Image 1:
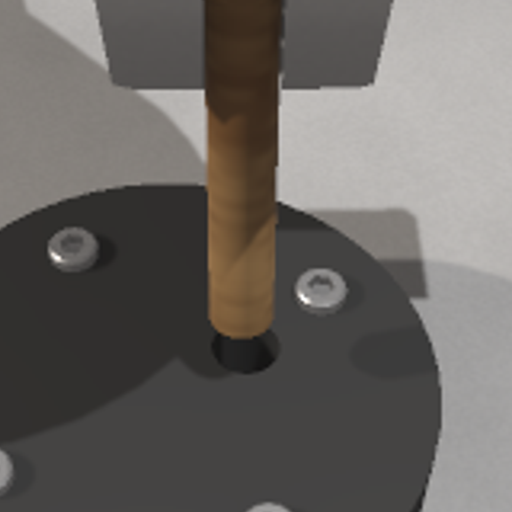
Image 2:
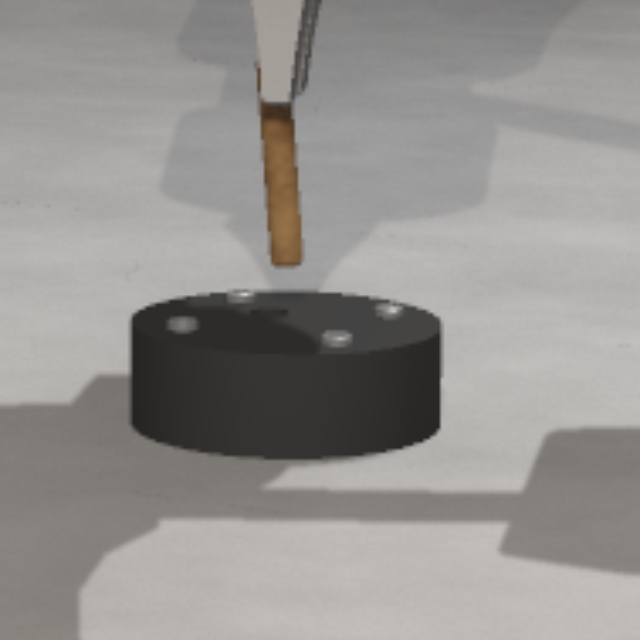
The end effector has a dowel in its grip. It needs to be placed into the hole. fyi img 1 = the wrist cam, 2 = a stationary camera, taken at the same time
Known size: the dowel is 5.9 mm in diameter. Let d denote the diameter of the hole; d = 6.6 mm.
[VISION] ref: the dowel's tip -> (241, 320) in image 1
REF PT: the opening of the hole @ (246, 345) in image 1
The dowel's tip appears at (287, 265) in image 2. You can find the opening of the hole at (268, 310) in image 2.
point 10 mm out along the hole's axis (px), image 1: (248, 282)
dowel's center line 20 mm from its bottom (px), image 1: (242, 154)
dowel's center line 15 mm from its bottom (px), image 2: (281, 181)
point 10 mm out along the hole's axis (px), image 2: (269, 255)
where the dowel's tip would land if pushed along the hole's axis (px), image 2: (286, 312)
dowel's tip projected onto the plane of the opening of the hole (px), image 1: (240, 372)
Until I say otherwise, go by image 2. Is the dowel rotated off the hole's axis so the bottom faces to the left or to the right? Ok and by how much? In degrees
5 degrees right
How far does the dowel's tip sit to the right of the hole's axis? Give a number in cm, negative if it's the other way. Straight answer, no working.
0.31
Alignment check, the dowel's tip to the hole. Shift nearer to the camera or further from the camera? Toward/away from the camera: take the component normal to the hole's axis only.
further
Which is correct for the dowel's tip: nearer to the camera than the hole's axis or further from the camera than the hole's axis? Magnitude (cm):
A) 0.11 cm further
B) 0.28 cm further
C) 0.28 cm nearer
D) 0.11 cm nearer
D
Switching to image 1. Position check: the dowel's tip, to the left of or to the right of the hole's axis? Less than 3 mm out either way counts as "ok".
ok
